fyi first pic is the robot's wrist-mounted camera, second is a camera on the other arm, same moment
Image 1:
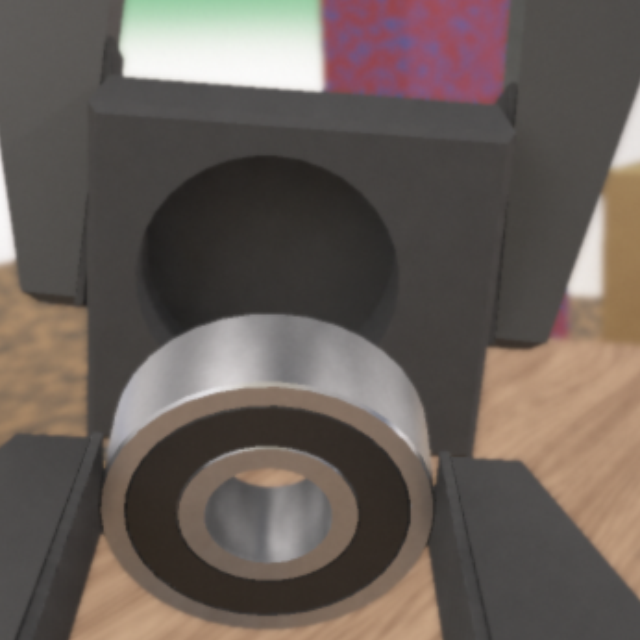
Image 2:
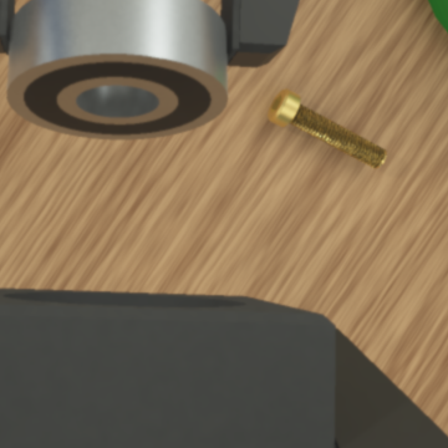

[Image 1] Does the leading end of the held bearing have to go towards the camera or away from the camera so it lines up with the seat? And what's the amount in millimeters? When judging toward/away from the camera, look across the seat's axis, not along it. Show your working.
Image 1: leading end at (271, 442), seat at (268, 282)
Image 2: leading end at (117, 102), seat at (124, 298)
Let g be the gap along the axis, d the offset away from image 1's camera, and s the offset to the right in image 1
s ≈ 1.9 mm
In image 1 it looks 16.0 mm out along the axis: 0.37 g + 0.93 d - 0.02 s = 16.0
In image 2 it looks 27.6 mm out along the axis: 1.0 g + 0.05 d = 27.6
Solving: g = 27.3 mm, d = 6.4 mm
Answer: 6.4 mm towards
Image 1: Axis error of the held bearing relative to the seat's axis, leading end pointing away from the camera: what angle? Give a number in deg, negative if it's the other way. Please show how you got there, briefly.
Leading end at (271, 442)
10 mm back along its center line: (268, 513)
If it were straight, that would be at (268, 495)
The difference has a component of 18.6 px away from the camera
At about 9.31 px/mm, that's 18.6 / 9.31 = 2.0 mm
Its back end leans asin(2.0 / 10) = 12° that way, so its leading end points towards the camera
Answer: -12
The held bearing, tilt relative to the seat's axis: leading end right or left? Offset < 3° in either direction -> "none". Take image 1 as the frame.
none
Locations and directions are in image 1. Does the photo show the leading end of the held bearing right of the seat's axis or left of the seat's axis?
Right
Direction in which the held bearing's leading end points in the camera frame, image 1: [-0.05, -0.53, 0.85]
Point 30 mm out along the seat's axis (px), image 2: (133, 74)
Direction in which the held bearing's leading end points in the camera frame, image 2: [0.00, 0.95, -0.30]
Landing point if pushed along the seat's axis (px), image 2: (109, 296)
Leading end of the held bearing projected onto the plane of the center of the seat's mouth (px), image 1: (279, 331)
